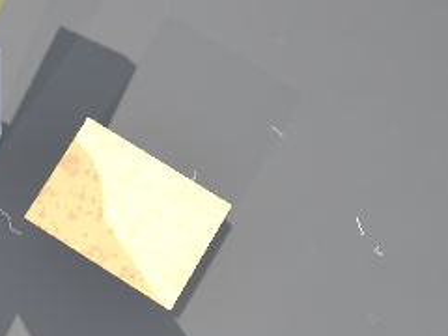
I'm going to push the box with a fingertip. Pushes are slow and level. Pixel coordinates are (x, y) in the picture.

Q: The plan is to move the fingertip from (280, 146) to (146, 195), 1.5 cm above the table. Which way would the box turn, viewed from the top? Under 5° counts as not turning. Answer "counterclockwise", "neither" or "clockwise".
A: neither
